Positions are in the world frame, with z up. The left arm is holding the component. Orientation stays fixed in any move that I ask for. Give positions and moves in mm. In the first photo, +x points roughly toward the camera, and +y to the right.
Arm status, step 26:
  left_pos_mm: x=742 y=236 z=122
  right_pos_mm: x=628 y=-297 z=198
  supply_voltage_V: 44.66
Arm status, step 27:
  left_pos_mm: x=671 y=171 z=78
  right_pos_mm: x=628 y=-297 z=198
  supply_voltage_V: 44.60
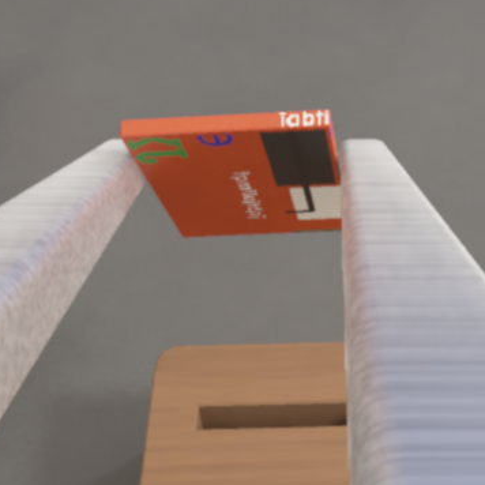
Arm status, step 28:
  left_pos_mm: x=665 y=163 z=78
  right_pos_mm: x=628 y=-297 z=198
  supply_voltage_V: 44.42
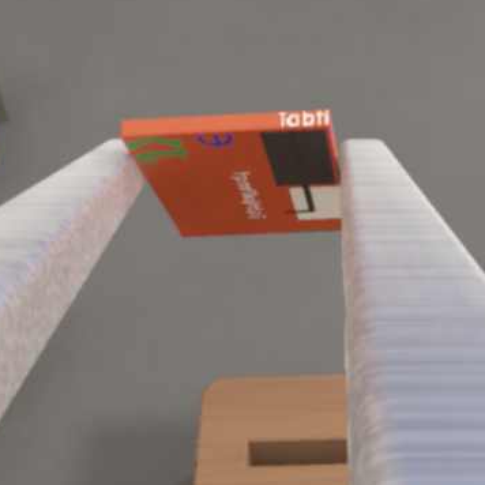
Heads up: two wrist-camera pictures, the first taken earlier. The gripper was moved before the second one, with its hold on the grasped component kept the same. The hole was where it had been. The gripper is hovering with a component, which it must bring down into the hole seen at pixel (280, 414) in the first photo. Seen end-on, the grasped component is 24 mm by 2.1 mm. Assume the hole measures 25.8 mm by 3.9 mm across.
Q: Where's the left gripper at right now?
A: x=665 y=163 z=78

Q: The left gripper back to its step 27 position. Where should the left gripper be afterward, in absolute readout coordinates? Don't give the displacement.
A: x=671 y=171 z=78

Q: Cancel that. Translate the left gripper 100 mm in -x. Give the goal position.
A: x=565 y=163 z=78
